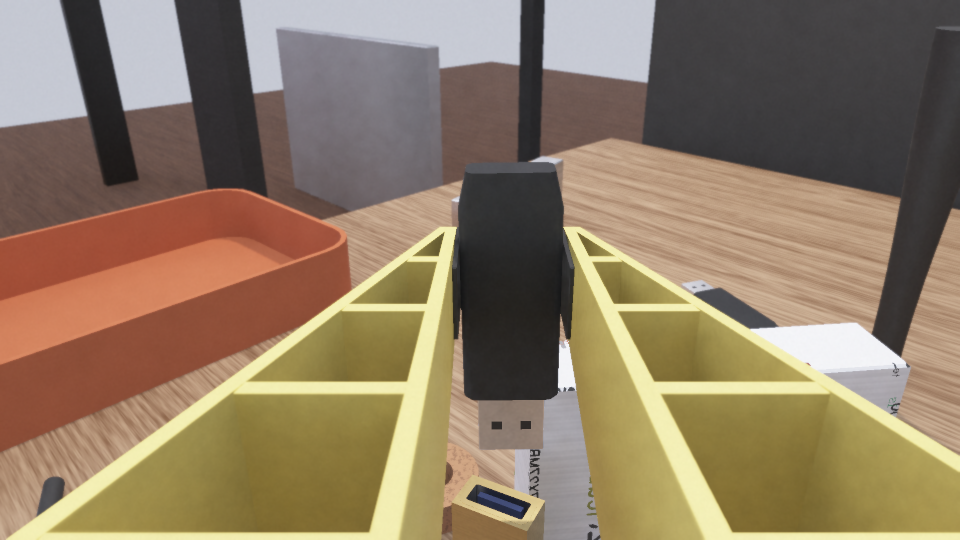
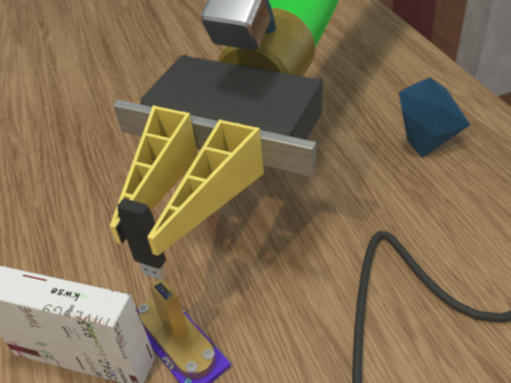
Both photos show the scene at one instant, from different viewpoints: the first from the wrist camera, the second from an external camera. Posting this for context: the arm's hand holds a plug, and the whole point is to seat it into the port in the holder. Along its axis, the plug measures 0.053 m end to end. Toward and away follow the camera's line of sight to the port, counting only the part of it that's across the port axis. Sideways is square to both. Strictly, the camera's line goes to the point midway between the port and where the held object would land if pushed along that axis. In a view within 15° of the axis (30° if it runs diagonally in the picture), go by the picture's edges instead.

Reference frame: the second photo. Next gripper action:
Roll the plug 27.0 degrees clockwise, as seen from its tail end. Move the plug 1.7 mm right and 1.5 mm towards the camera. Then guide it straight in.
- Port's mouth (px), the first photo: (498, 501)
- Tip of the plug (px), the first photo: (510, 442)
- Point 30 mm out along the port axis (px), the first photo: (499, 372)
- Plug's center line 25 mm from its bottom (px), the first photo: (510, 326)
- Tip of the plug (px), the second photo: (154, 274)
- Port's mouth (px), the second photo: (163, 290)
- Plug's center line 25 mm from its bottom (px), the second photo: (144, 244)
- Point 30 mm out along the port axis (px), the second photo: (152, 256)
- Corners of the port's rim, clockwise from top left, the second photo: (153, 286), (160, 281), (173, 295), (165, 300)
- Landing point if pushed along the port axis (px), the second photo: (159, 289)
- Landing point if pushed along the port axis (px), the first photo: (509, 500)

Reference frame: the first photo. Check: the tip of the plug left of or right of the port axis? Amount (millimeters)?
2.2 mm right

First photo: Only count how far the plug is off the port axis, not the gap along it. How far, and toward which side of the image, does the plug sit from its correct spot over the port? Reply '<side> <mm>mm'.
right 2.2mm
